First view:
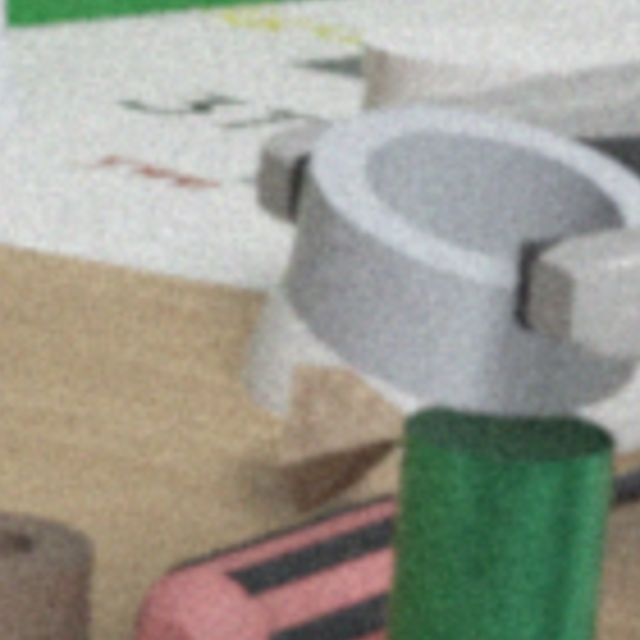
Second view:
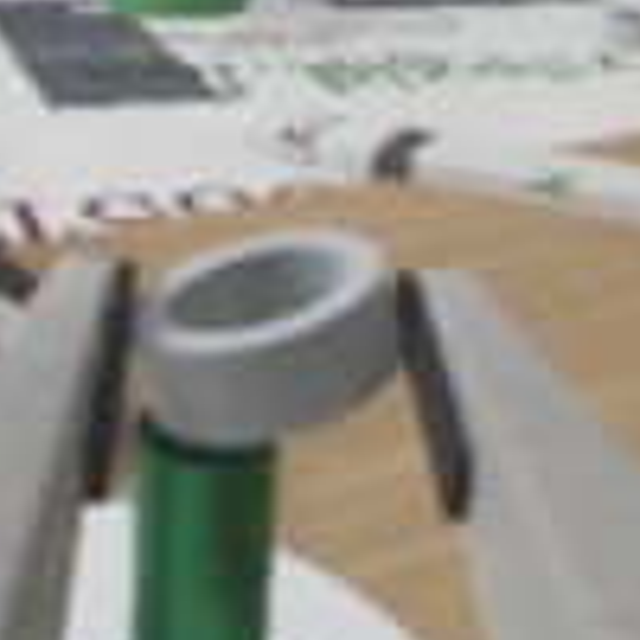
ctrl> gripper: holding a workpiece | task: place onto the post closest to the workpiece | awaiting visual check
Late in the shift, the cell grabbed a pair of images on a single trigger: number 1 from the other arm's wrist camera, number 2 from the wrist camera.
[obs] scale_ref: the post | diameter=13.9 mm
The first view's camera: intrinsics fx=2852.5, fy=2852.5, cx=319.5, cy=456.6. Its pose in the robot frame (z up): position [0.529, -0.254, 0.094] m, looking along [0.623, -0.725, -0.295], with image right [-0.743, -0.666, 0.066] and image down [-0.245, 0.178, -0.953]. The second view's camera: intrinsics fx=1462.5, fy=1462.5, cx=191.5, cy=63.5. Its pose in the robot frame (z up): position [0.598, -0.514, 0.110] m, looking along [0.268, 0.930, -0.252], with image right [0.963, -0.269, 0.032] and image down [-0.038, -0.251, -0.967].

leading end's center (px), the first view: (461, 318)
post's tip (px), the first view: (509, 430)
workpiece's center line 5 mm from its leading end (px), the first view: (479, 252)
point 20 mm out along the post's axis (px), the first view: (536, 123)
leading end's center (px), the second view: (279, 376)
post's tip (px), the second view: (207, 429)
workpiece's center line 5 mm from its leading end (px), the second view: (265, 328)
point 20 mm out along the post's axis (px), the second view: (215, 230)
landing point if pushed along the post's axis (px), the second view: (276, 432)
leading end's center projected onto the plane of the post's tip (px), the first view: (454, 402)

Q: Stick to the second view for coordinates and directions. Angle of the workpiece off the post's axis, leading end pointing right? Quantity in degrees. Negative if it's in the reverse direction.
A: 17

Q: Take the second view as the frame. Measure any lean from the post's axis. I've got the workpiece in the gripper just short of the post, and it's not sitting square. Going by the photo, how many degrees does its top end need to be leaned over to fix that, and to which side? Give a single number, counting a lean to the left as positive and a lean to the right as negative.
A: -17°
